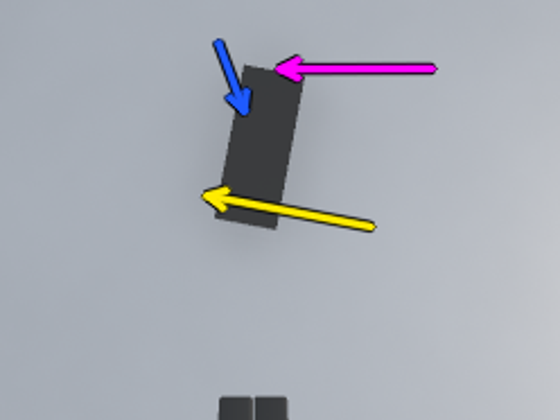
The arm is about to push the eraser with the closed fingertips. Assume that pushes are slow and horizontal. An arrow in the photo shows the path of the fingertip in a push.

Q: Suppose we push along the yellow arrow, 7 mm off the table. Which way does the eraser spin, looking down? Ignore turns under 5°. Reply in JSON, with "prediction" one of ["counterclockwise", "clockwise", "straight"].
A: {"prediction": "clockwise"}
